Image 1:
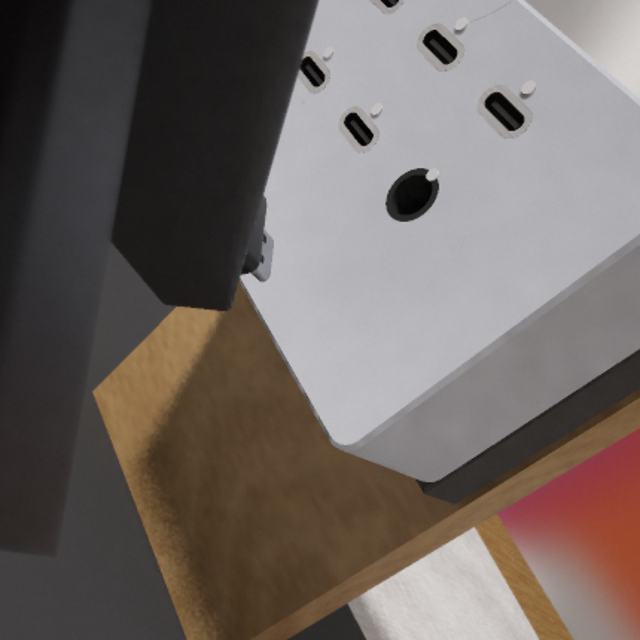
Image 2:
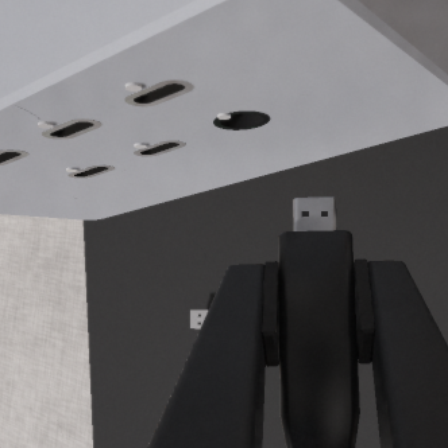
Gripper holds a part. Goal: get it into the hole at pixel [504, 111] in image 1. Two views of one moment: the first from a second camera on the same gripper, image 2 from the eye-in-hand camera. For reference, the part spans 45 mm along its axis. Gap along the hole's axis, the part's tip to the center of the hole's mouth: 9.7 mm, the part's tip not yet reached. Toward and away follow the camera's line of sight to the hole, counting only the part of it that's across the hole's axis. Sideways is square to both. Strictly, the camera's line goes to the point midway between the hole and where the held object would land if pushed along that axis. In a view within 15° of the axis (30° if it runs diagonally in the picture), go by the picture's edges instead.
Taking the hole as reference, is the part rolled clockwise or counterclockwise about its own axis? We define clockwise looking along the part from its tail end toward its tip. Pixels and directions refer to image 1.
clockwise
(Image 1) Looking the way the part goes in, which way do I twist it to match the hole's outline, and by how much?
Counterclockwise, 33°
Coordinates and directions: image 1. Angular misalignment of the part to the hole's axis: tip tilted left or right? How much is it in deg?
6° left
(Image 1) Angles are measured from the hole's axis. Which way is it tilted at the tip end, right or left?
left
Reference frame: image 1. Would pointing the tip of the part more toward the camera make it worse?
Yes
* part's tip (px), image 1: (266, 260)
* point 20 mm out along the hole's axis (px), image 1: (466, 15)
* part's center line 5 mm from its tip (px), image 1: (251, 245)
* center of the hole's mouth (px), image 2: (158, 93)
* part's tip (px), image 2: (314, 198)
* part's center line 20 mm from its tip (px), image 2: (317, 303)
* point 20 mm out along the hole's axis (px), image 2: (168, 243)
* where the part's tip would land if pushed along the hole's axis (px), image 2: (308, 150)
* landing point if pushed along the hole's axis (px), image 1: (295, 282)
